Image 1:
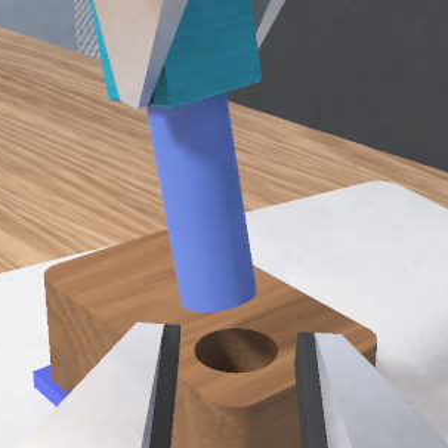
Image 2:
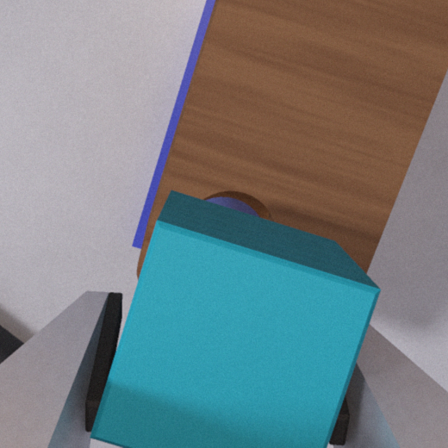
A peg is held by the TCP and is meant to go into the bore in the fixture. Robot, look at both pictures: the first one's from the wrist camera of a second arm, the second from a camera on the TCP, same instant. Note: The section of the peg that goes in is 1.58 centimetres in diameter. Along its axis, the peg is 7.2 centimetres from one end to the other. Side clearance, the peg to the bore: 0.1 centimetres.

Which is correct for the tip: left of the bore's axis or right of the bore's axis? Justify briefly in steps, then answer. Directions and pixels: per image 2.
Tip at (222, 240), bore at (230, 234)
Gap along the axis ≈ 12.6 mm
Pushed straight in, it lands at (221, 218)
Its miss has a component of 7.7 px left
Scale that way ≈ 5.14 px/mm
Offset = 7.7 / 5.14 = 1.5 mm
Answer: Left

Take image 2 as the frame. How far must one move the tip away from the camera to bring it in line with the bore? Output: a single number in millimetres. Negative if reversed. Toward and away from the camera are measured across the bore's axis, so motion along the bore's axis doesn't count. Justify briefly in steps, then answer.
Image 2: tip at (222, 240), bore at (230, 234)
Image 1: tip at (218, 296), bore at (236, 349)
Let g be the gap along the axis, d the offset away from image 2's camera, and s the offset to the right in image 2
s ≈ -1.5 mm
In image 2 it looks 1.0 mm out along the axis: 0.34 g + 0.94 d + 0.01 s = 1.0
In image 1 it looks 11.0 mm out along the axis: 0.85 g - 0.27 d + 0.45 s = 11.0
Solving: g = 12.6 mm, d = -3.5 mm
Answer: 3.5

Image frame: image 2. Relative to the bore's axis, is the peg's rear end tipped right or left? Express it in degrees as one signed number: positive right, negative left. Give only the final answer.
1

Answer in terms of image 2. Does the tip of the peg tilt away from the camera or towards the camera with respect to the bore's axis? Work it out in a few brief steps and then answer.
If it were straight, the peg would be seen about 20° from end-on
It's seen about 9° from end-on
Its rear end leans 20 - 9 = 11° towards the camera, so its tip points away from the camera
Answer: Away
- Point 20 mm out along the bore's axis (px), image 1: (236, 265)
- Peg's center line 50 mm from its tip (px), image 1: (179, 57)
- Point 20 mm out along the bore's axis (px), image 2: (232, 273)
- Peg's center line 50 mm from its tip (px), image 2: (228, 308)
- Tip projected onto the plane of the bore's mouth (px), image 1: (218, 348)

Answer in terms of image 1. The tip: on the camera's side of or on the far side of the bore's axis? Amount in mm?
Far side, 0.5 mm

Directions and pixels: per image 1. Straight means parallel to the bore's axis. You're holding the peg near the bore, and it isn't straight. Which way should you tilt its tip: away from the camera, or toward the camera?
away

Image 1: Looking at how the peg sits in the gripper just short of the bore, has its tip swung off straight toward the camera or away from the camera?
Its tip has swung 6° toward the camera.

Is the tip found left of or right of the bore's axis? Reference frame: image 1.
Left

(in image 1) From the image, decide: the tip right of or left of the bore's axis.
Left
